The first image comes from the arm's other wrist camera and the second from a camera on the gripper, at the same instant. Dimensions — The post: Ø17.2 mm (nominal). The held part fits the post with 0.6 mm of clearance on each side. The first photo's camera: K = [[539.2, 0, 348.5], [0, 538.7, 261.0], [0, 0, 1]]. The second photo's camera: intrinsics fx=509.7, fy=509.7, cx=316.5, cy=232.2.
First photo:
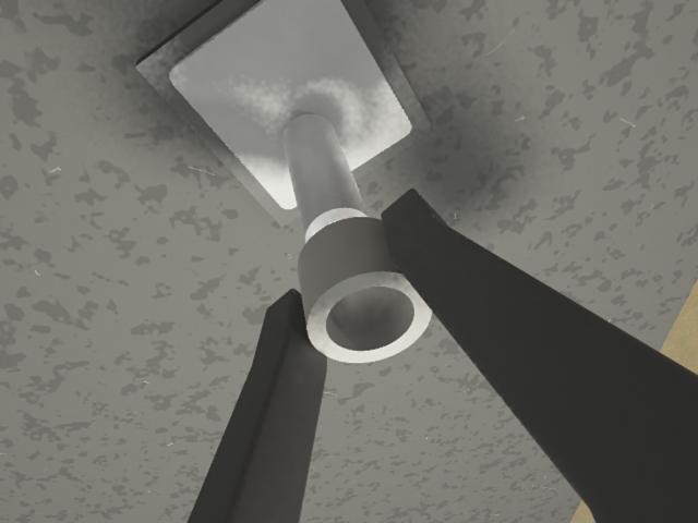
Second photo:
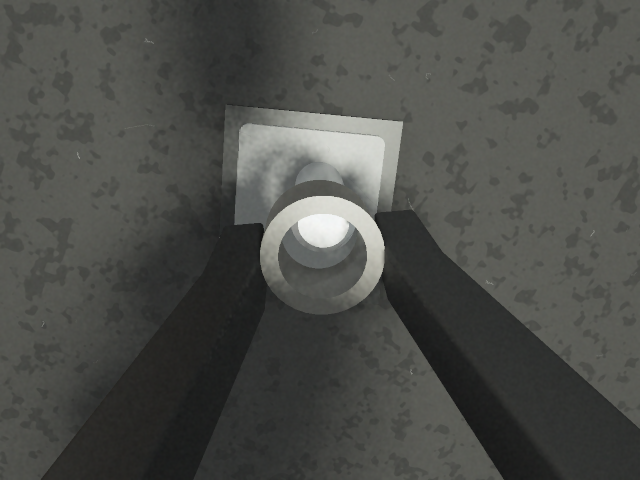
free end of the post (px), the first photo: (341, 242)
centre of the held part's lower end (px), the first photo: (353, 262)
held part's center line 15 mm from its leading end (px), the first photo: (366, 308)
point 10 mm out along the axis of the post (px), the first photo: (349, 268)
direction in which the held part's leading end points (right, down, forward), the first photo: [-0.18, -0.63, 0.76]
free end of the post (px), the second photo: (323, 222)
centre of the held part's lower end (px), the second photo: (319, 232)
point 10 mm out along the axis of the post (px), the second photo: (324, 233)
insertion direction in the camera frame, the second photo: [-0.02, -0.27, 0.96]
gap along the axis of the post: 9.3 mm
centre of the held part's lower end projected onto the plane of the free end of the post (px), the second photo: (318, 223)
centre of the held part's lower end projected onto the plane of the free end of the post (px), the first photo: (345, 238)
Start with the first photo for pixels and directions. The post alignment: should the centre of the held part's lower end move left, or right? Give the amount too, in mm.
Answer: left, 1.2 mm
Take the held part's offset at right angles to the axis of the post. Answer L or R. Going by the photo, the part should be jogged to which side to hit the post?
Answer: L
